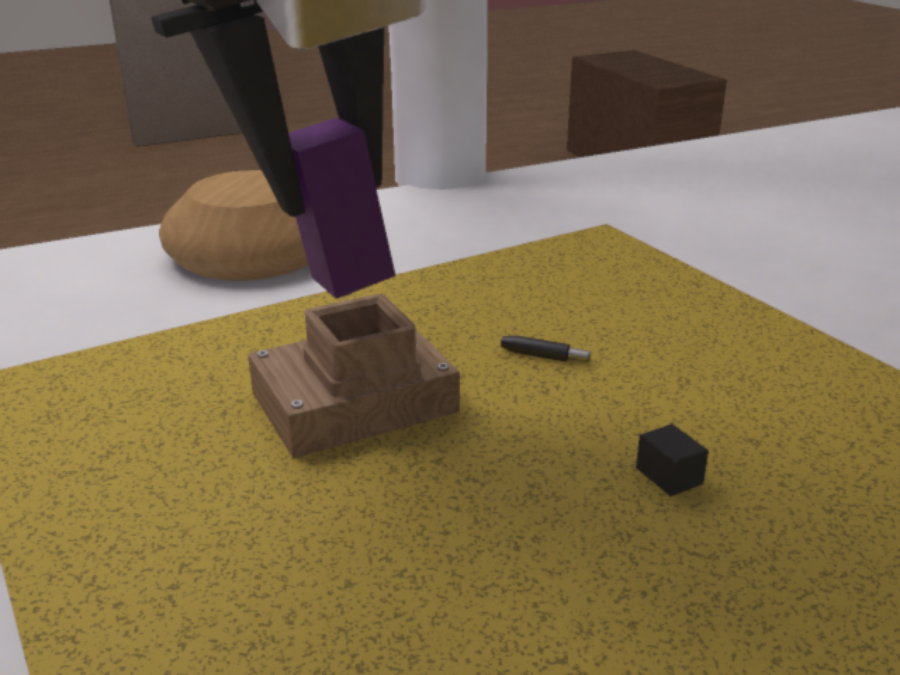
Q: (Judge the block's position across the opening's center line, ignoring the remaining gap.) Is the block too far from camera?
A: No

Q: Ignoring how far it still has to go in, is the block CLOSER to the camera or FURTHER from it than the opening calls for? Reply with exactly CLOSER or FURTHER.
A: CLOSER

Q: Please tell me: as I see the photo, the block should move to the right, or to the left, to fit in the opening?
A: To the right

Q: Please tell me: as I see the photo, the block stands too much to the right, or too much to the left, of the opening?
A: Too much to the left

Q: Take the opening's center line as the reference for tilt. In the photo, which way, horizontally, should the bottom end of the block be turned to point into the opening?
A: Left

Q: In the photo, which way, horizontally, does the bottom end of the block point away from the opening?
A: Right

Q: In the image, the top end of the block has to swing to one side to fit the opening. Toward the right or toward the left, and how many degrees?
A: Toward the right, 9.9°
